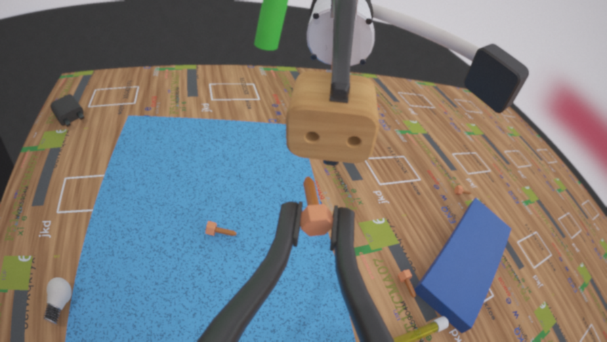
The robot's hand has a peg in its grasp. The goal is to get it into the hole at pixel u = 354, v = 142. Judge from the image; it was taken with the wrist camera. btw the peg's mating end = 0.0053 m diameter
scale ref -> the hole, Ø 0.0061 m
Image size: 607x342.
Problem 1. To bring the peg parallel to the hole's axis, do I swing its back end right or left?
Left
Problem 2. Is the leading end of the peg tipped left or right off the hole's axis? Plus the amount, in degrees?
Left, 15 degrees
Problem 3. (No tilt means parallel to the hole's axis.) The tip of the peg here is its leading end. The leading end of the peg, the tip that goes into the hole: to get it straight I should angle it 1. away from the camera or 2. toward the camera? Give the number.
2
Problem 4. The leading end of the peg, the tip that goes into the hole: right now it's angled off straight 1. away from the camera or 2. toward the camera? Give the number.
1
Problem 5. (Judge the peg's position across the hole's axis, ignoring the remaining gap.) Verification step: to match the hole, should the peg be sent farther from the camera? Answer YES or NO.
NO
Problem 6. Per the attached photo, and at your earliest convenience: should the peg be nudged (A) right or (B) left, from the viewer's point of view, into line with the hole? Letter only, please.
A
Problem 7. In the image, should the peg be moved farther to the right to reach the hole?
Yes
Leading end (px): (307, 178)
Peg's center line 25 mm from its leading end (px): (316, 221)
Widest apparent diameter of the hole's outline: 14 px
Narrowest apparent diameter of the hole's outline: 10 px
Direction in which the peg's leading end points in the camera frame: [-0.14, -0.70, 0.70]
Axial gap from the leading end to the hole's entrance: 8.9 mm
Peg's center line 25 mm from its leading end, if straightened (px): (301, 223)
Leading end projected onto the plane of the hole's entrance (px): (309, 164)
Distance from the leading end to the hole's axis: 26.3 mm
